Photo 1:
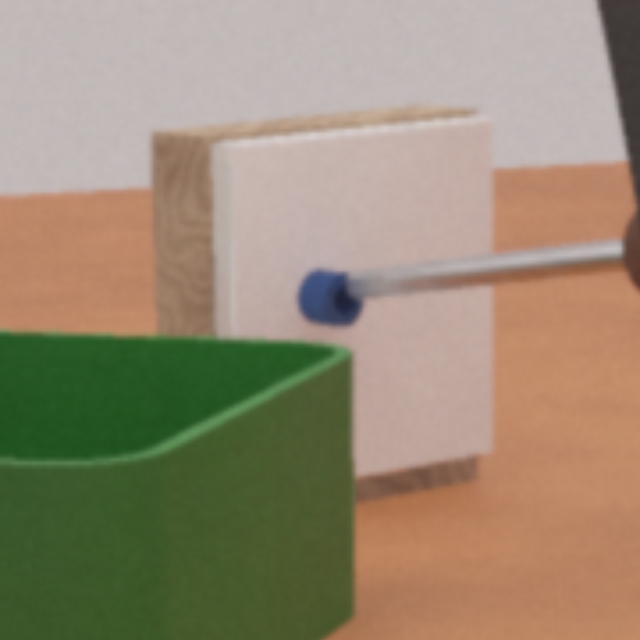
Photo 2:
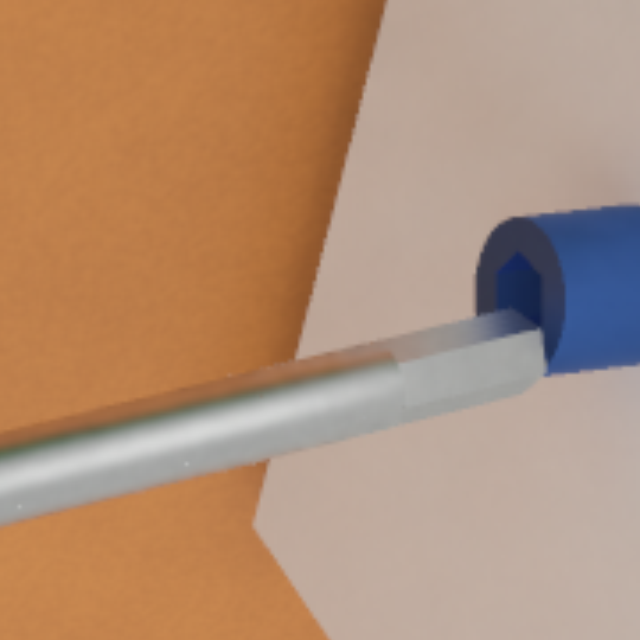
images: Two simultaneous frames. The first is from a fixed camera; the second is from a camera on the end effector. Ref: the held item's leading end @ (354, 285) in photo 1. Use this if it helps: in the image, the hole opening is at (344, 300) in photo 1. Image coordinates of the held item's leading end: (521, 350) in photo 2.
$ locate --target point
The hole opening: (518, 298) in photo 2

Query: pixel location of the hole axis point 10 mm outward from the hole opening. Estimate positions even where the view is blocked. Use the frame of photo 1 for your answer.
(384, 305)
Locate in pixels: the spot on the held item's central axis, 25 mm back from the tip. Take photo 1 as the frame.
(454, 273)
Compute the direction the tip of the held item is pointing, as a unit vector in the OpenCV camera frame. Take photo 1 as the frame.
[-0.68, -0.09, 0.73]
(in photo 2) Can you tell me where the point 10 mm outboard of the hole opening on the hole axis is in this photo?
(359, 317)
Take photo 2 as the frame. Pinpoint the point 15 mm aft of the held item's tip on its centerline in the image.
(302, 404)
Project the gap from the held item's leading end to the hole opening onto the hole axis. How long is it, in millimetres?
1 mm
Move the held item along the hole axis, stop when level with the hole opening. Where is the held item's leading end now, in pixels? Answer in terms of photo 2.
(529, 349)
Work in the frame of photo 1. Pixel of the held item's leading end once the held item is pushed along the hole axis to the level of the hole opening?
(352, 285)
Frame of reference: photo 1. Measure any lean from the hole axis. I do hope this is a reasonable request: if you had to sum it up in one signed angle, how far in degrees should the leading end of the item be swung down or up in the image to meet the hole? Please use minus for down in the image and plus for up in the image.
+9°
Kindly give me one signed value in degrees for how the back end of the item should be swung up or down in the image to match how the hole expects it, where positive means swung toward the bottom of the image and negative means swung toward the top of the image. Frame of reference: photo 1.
+9°
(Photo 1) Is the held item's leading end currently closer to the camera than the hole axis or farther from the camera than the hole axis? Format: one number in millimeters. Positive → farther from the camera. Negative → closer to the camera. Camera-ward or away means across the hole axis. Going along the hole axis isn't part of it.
1
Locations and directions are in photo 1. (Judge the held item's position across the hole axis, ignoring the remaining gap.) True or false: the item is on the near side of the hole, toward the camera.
False
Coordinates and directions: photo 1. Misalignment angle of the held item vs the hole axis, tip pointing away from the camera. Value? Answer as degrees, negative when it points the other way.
2
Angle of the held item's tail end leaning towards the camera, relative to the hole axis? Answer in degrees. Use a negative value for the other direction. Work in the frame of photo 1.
2
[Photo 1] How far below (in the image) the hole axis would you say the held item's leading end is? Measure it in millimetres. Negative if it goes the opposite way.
-3
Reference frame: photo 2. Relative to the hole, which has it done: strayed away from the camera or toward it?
toward
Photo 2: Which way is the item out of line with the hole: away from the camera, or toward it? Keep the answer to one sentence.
It is out of line toward the camera.
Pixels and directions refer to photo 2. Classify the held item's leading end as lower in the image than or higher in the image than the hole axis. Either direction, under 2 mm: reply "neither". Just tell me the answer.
Lower
